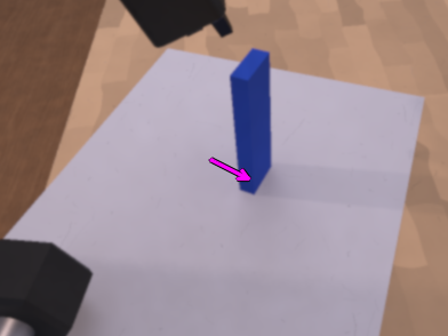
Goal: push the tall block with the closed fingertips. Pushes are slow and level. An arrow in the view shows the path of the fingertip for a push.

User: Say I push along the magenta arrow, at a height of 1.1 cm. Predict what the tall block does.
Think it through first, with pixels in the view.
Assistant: The push goes from [211, 160] to [248, 178].
In the view, it goes mostly right.
The center of mass is at [253, 126]. Projected to the push's height, it's at [255, 167].
The push's line passes below the center of mass.
Pushing right, below the center of mass, turns it counterclockwise.
Answer: It slides, and turns counterclockwise by about 30° (seen from above).
